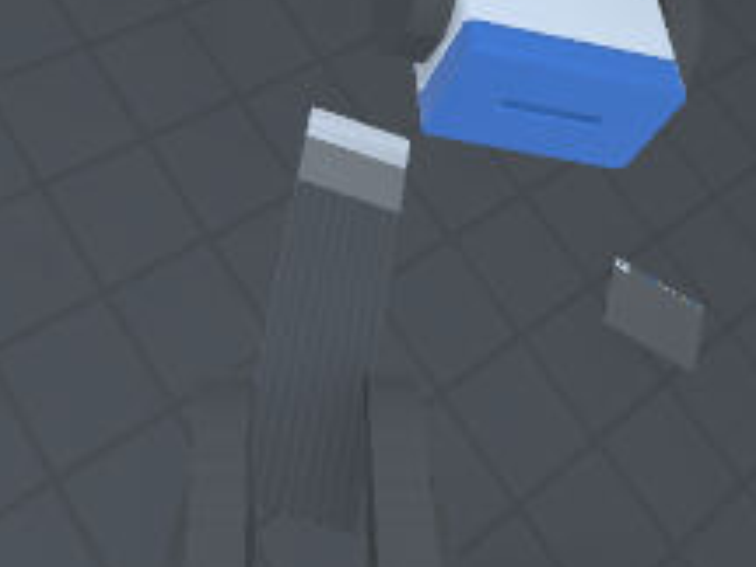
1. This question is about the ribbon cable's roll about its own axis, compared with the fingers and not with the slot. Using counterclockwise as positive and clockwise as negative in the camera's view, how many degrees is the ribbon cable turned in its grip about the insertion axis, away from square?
-19°
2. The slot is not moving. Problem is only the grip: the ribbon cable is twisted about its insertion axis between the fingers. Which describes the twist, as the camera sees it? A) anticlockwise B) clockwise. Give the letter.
B
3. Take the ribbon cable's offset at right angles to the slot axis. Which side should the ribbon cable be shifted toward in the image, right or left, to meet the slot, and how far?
Right, 22 mm
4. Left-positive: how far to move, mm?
-22 mm
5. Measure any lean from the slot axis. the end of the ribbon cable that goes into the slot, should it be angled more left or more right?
left
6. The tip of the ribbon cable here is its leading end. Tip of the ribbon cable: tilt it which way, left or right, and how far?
11° to the left
